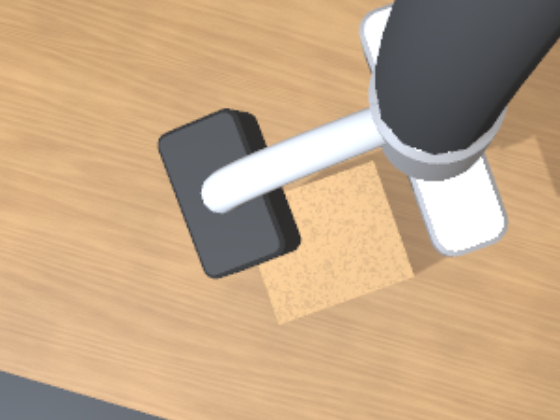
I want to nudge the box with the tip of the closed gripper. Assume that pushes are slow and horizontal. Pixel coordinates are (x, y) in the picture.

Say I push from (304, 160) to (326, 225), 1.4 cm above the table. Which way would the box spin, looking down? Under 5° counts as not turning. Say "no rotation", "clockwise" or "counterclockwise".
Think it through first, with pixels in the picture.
In the picture, it goes mostly down.
The center of mass is at (331, 243).
The push's line passes through the center of mass.
Pushing down, through the center of mass, slides it with almost no turn.
Answer: no rotation
